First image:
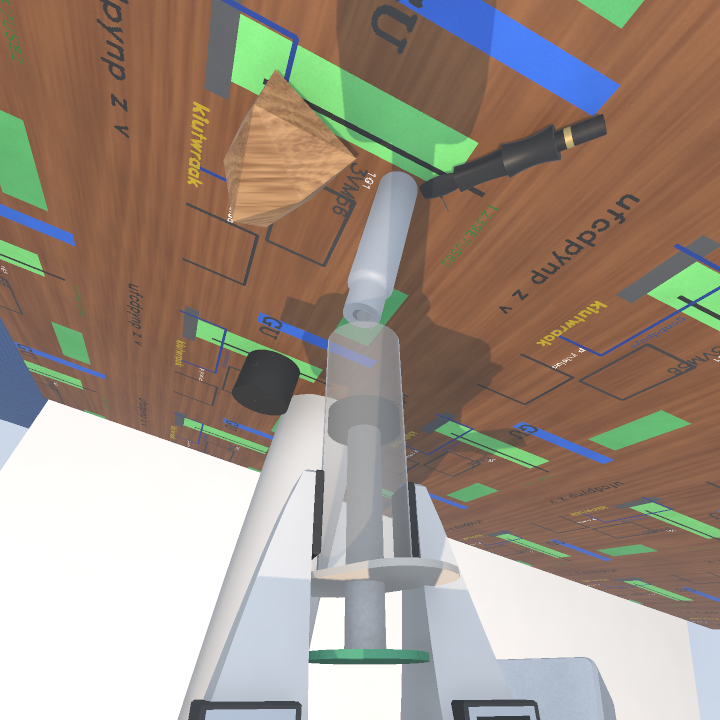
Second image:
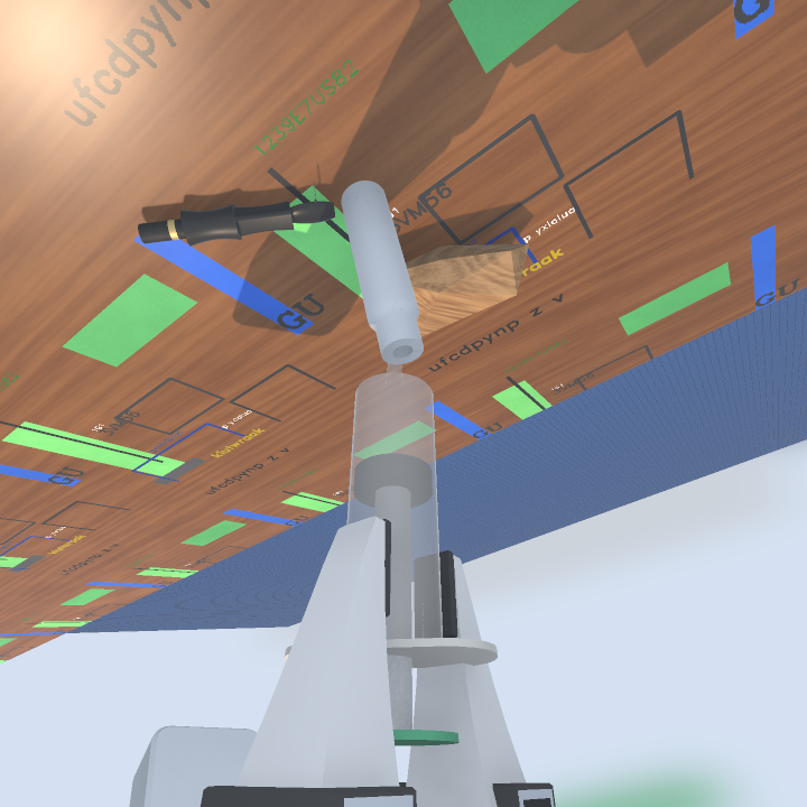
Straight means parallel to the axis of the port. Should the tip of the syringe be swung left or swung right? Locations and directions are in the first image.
It should be swung right.
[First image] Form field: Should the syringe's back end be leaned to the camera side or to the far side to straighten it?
The back end should be leaned 4° to the far side.
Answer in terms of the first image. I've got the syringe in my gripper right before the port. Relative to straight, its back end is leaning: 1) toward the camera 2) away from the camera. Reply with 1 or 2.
1
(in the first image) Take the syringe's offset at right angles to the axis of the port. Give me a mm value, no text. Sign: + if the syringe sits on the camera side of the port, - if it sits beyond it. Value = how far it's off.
3.8
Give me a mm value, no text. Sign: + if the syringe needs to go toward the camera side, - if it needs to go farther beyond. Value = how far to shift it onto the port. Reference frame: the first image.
-3.8
